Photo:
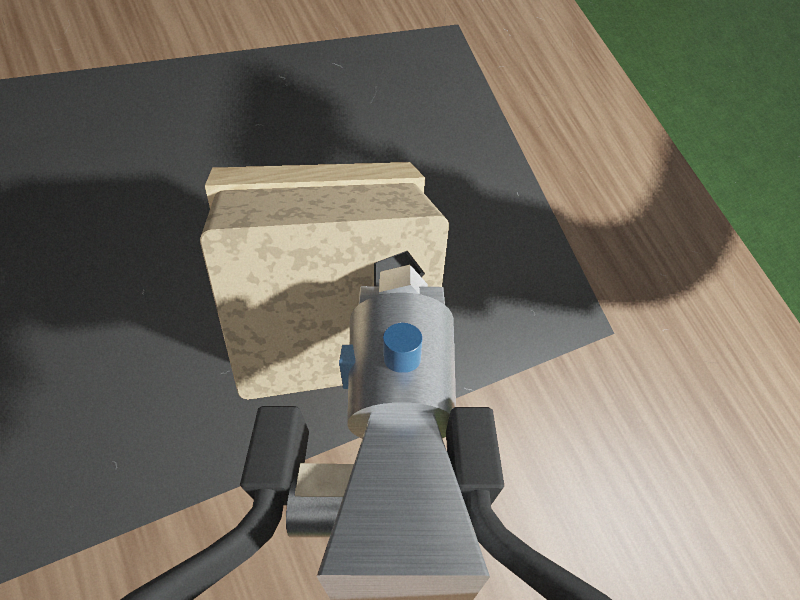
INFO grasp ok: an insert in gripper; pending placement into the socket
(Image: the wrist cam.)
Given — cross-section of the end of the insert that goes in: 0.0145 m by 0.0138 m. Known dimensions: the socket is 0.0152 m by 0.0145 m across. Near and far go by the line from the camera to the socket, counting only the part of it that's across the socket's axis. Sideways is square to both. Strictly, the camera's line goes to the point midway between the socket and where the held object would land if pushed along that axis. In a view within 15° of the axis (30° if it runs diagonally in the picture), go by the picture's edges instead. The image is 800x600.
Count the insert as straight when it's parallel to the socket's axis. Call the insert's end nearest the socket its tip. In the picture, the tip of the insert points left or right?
right

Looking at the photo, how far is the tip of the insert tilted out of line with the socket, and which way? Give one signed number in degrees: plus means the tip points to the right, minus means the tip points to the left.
17°

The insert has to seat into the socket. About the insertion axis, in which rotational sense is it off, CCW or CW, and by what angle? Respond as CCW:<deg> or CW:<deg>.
CCW:3

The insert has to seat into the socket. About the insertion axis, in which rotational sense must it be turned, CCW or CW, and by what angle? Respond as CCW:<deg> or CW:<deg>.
CW:3

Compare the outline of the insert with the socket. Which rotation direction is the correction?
Clockwise

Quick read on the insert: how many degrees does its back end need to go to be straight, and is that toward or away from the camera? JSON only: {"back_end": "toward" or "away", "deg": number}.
{"back_end": "toward", "deg": 5}

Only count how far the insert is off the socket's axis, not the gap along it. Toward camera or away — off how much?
1.9 mm toward the camera.

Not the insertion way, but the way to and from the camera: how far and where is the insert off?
1.9 mm too close to the camera

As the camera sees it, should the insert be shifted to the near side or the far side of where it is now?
the far side
